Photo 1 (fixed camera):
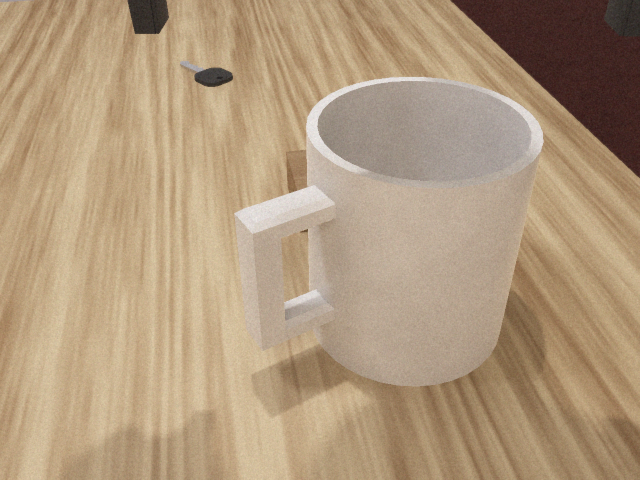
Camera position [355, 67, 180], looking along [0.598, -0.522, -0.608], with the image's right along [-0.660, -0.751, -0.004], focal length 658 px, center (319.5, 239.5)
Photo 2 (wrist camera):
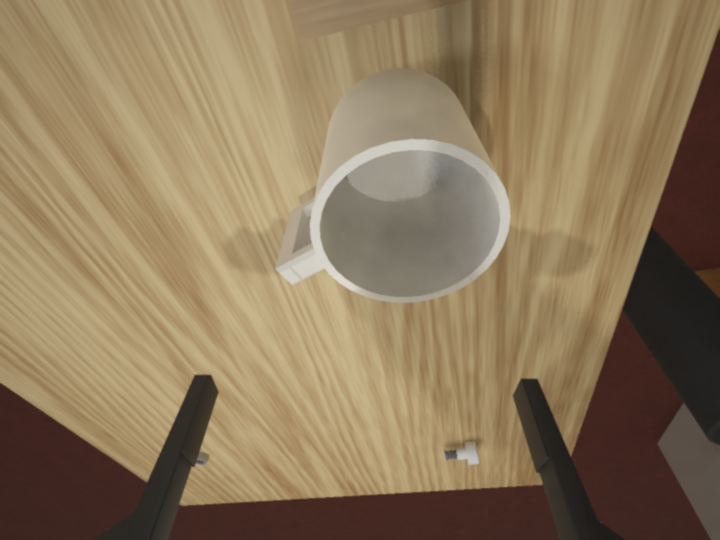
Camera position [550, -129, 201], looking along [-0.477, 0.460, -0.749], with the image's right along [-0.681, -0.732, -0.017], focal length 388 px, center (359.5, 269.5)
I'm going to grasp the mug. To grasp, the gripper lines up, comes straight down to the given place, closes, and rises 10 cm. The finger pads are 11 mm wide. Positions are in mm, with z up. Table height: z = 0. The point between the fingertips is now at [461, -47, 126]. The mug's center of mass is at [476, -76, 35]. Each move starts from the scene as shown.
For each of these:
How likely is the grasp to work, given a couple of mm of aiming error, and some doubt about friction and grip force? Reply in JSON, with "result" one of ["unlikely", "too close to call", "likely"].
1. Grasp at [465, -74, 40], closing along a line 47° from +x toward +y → {"result": "likely"}
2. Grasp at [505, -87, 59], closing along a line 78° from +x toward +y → {"result": "unlikely"}
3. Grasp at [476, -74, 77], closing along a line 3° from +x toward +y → {"result": "likely"}
